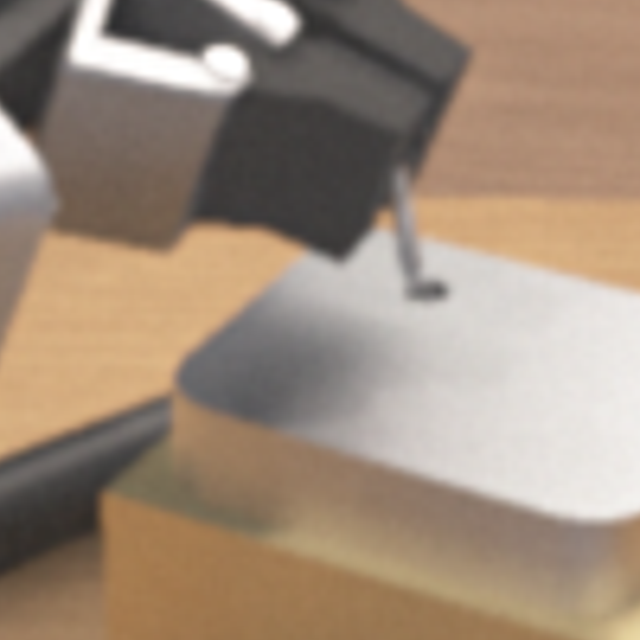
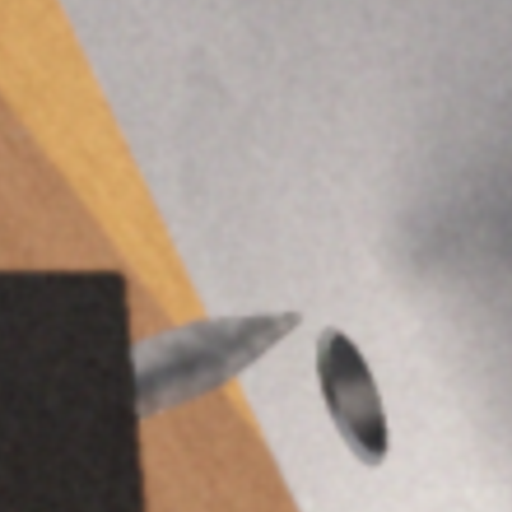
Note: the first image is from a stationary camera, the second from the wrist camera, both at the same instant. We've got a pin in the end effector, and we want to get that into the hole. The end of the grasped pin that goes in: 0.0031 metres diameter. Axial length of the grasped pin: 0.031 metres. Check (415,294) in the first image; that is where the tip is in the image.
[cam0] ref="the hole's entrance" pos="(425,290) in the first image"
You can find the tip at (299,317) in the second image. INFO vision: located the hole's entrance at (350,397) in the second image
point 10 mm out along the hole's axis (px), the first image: (427,226)
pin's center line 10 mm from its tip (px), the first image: (405,232)
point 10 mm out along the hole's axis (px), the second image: (154,465)
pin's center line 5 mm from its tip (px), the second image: (201,356)
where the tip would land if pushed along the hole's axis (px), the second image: (369,293)
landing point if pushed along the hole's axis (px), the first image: (414,316)

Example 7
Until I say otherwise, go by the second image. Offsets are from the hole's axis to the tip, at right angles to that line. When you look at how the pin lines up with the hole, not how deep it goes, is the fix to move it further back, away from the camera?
Yes

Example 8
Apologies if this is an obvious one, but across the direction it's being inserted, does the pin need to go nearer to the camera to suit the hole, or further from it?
further

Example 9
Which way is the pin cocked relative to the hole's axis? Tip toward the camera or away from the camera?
away

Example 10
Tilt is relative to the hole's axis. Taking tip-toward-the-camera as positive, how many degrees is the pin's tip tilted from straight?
-8 degrees
